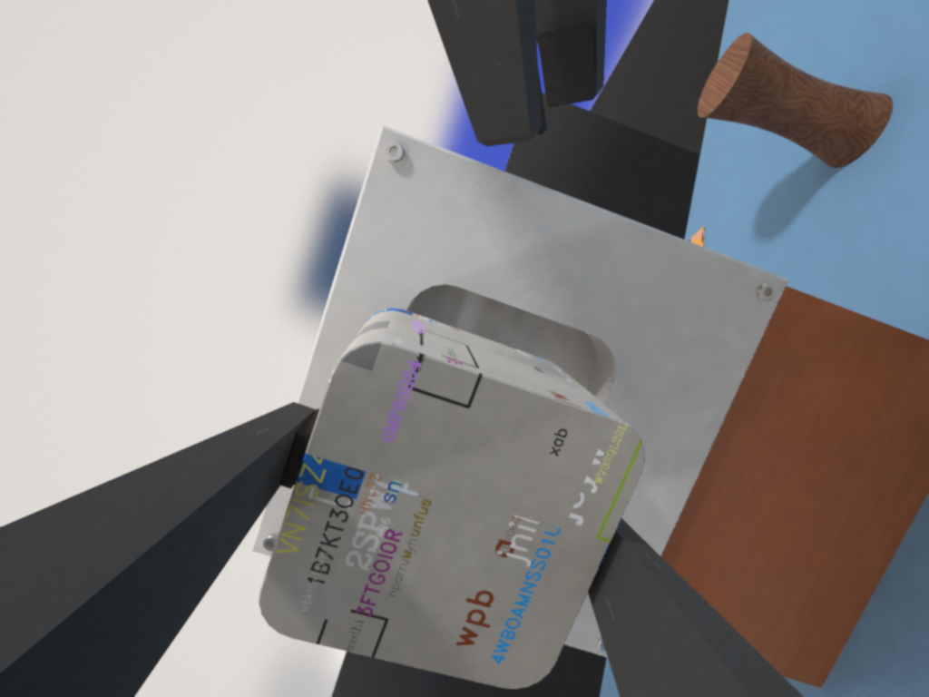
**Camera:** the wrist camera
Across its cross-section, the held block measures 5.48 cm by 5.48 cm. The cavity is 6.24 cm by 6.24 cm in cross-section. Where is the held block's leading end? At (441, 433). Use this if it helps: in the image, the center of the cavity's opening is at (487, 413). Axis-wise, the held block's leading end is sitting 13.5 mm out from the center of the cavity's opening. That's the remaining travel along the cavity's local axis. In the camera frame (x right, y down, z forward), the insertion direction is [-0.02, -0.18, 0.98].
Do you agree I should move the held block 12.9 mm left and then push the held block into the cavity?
Not yet. That move goes the wrong way. Tilt the held block's tail end 4° left, pivoting on its leading end. Move the held block 12.9 mm right. Then slide it straight in.
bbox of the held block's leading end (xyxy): [306, 298, 576, 551]
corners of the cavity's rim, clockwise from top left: (418, 272), (628, 347), (548, 539), (350, 476)
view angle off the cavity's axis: 18°
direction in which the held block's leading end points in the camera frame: [-0.09, -0.20, 0.98]
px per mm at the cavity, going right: 3.5
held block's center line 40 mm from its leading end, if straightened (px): (436, 510)
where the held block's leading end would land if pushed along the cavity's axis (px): (442, 417)
